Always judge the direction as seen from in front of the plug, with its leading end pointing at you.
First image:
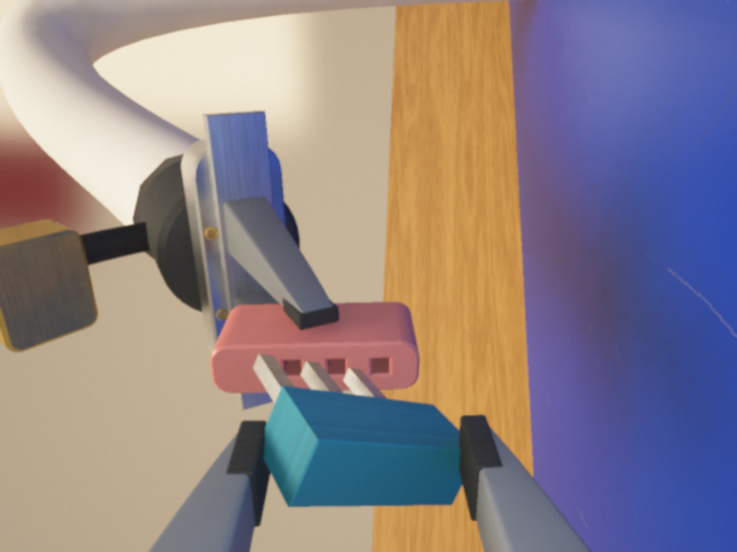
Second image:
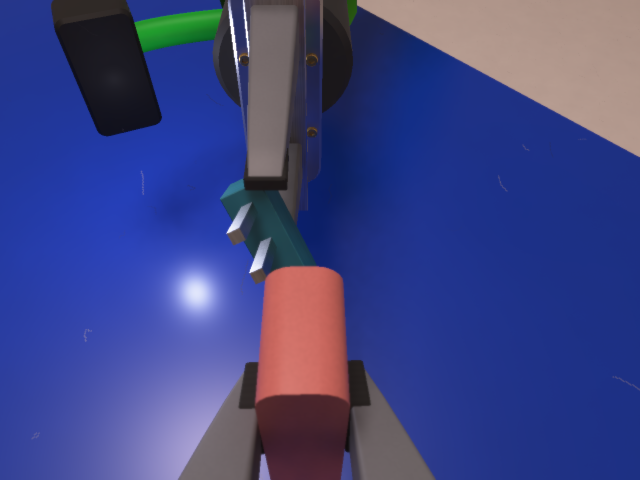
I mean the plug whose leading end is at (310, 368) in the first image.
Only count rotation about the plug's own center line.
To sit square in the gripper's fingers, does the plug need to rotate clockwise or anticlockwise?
Clockwise
